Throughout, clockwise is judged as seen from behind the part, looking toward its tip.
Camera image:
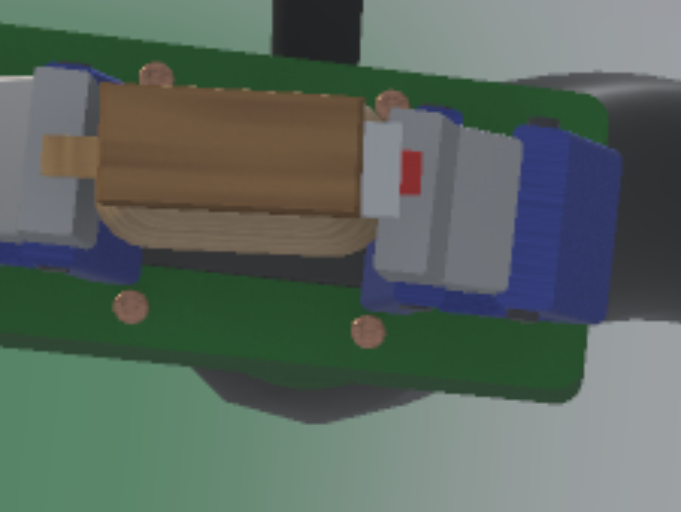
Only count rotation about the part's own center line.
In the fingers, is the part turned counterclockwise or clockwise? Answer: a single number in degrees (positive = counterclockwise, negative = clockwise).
-3.7
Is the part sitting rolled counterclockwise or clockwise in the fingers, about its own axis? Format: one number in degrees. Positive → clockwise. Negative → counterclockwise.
3.7
